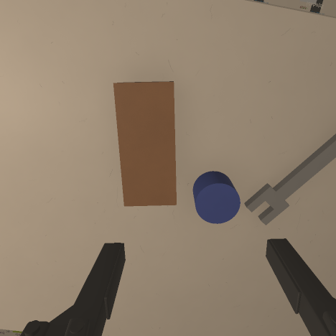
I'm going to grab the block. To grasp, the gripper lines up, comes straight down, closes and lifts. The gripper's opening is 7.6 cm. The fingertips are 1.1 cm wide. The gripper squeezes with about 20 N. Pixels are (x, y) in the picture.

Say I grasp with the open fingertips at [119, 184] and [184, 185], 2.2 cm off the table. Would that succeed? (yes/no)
yes
